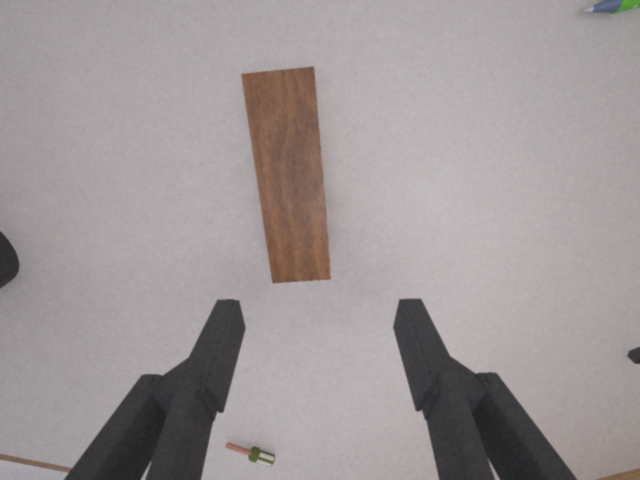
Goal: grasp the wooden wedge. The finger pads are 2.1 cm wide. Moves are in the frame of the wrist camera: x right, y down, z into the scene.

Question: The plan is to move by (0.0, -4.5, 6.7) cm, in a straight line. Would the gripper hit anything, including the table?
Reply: Yes
